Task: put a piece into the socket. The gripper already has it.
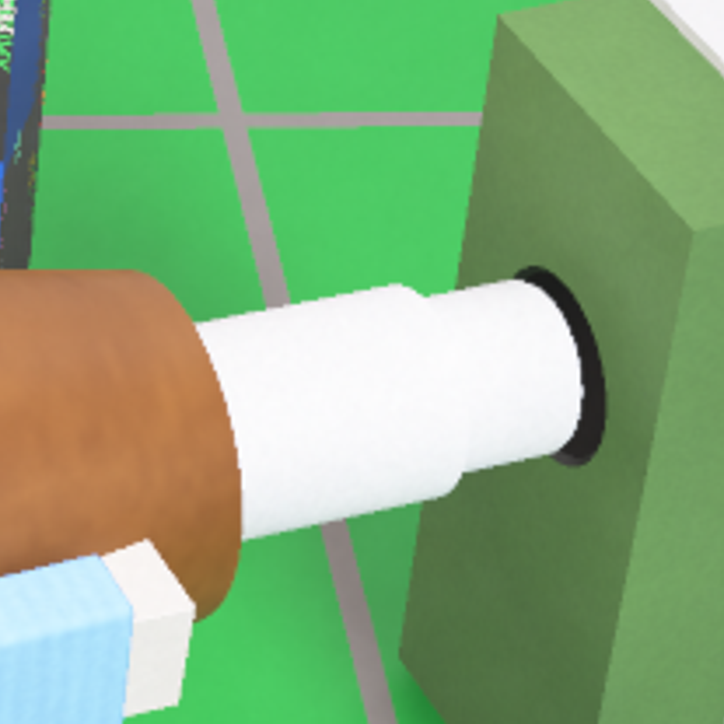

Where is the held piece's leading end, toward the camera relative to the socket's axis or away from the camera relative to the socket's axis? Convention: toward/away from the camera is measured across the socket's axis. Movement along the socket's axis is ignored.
Toward

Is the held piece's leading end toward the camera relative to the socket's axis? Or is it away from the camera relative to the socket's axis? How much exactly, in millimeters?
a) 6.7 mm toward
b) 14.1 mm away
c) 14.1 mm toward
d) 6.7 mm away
a

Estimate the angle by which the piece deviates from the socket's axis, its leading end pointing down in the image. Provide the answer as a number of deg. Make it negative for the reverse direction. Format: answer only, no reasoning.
1

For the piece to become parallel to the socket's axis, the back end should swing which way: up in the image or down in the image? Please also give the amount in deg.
Down, 1 deg

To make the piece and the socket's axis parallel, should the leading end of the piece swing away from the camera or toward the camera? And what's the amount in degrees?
Toward, 3 deg
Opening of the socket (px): (552, 366)
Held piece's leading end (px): (535, 365)
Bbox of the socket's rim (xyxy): [505, 273, 602, 459]
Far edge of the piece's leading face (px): (494, 375)
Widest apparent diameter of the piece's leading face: 168 px
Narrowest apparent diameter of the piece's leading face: 84 px
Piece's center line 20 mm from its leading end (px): (338, 407)
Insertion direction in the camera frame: [0.93, -0.18, 0.32]
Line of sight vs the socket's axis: 63 deg
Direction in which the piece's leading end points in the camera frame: [0.92, -0.15, 0.37]
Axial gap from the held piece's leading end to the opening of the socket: 5.1 mm
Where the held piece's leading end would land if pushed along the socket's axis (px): (585, 353)
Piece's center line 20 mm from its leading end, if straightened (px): (334, 413)
